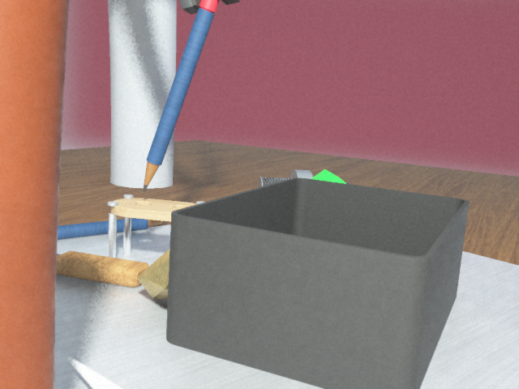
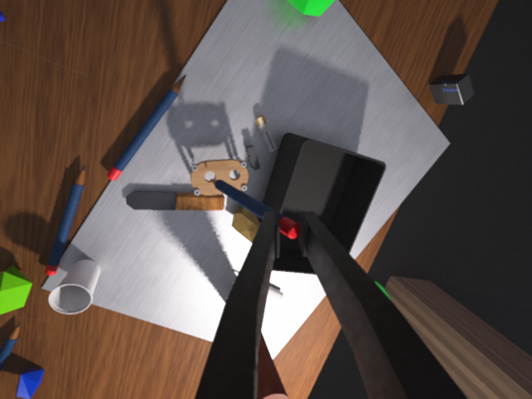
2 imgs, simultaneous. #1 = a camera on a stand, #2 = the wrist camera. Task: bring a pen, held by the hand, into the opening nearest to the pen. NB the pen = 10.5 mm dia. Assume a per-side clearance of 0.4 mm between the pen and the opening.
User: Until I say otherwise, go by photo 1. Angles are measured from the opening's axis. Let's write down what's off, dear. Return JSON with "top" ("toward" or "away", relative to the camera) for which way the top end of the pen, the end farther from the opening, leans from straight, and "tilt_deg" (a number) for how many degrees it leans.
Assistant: {"top": "toward", "tilt_deg": 6}

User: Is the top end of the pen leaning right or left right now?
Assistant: Right

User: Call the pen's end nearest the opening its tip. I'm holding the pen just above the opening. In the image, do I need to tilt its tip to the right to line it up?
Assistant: Yes
